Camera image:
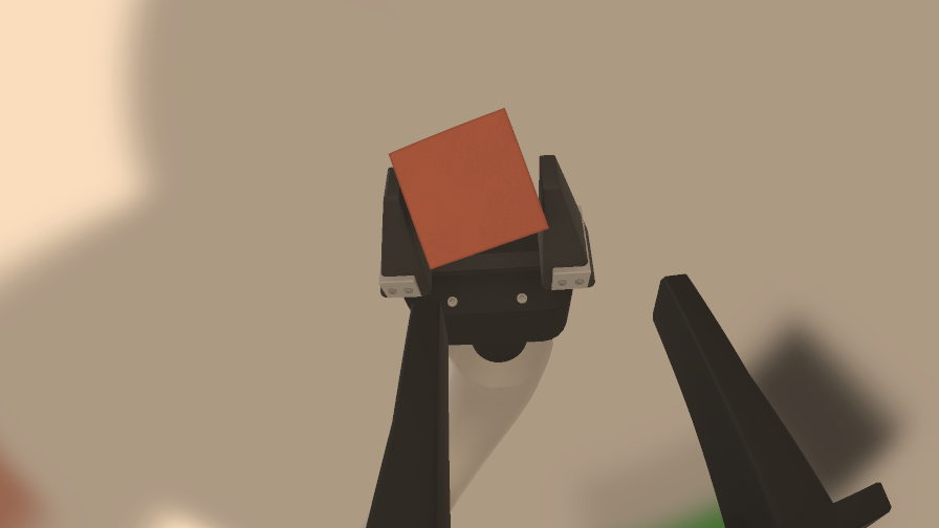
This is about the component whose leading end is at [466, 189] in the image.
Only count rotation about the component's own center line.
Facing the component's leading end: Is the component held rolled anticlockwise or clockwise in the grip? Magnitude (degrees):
anticlockwise, 16 degrees

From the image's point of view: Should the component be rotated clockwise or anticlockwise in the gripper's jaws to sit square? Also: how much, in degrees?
clockwise, 16 degrees
